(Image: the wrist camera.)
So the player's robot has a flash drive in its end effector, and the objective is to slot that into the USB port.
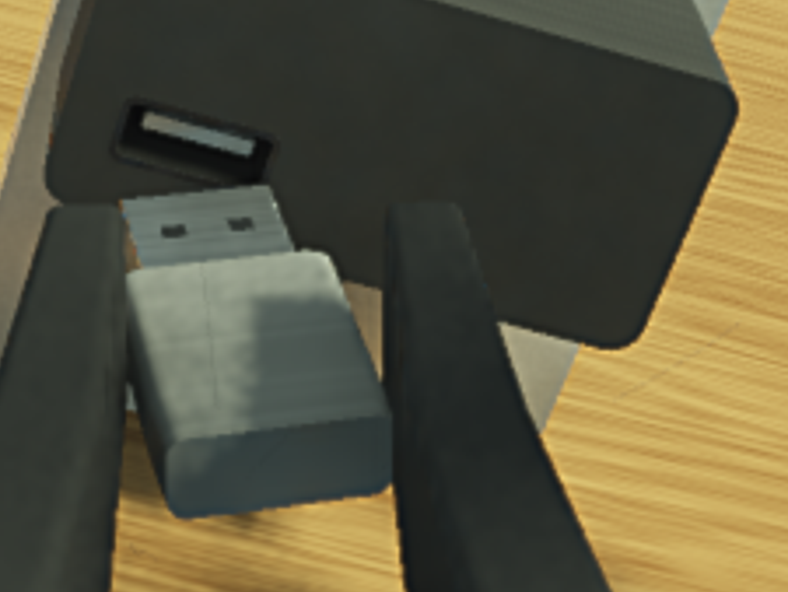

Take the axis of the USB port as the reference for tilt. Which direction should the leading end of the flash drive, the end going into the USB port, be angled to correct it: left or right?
right
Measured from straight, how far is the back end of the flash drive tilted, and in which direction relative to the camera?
2°, away from the camera
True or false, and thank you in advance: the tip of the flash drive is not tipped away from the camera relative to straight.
True
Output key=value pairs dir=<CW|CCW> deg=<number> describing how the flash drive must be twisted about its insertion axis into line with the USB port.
dir=CW deg=18
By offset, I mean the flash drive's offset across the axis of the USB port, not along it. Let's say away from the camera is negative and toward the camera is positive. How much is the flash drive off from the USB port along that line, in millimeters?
+1.0 mm
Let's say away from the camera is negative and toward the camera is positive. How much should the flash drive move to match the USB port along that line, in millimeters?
-1.0 mm
